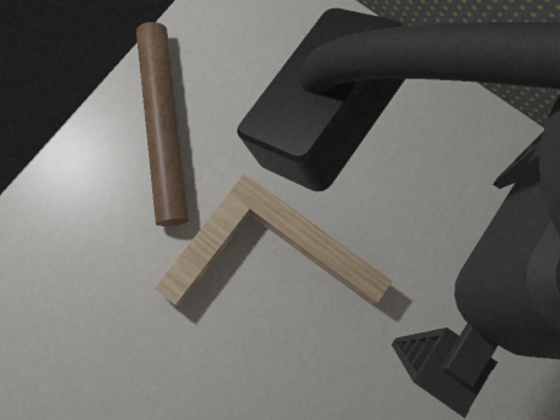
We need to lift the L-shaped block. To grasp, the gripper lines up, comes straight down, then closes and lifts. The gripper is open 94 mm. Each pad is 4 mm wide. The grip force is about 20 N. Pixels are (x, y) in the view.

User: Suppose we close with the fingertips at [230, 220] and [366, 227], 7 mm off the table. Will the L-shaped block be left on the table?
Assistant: Yes
